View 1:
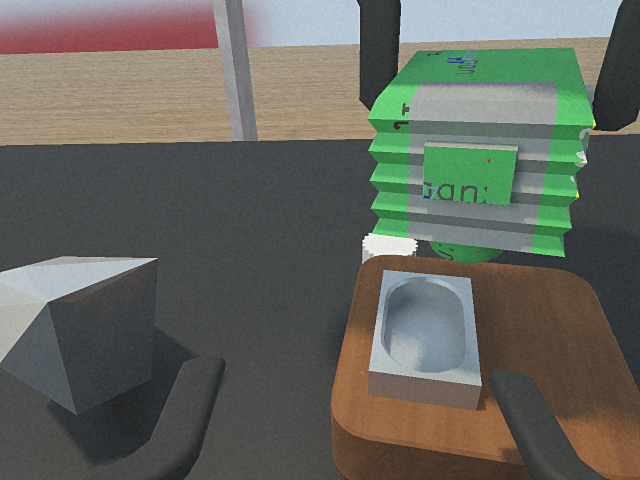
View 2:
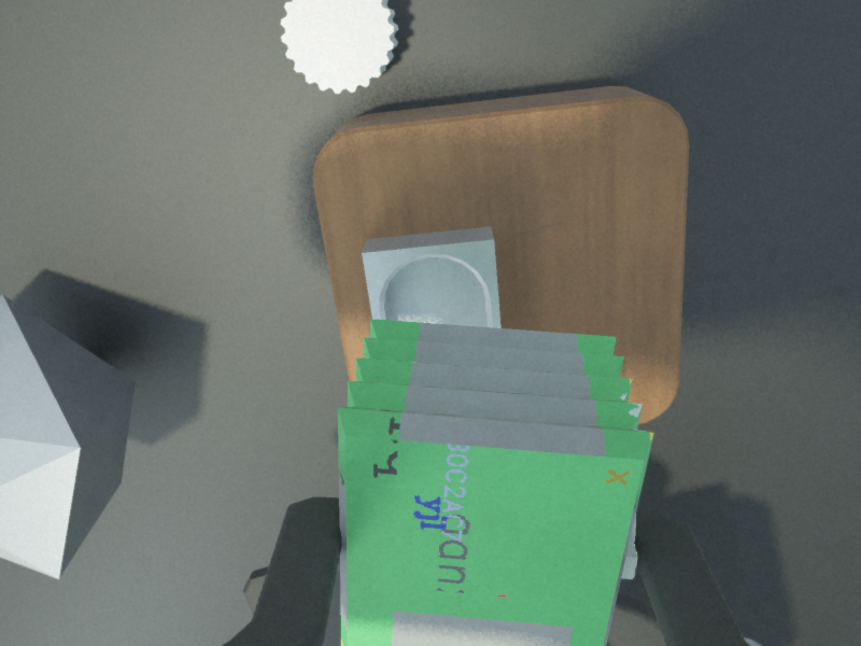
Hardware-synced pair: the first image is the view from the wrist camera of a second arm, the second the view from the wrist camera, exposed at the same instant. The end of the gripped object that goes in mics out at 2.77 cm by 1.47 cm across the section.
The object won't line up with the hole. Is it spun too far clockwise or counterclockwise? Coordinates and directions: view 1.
It's spun 9° too far clockwise.

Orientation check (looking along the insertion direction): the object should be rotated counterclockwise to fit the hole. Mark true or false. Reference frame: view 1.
True

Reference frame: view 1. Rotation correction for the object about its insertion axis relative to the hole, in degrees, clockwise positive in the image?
-9

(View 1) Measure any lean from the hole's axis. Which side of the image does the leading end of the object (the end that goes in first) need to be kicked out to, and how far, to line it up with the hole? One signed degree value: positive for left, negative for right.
3°

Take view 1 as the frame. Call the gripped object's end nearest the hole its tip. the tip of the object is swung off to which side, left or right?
right

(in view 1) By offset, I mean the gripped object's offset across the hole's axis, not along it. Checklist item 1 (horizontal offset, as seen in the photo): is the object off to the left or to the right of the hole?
Right
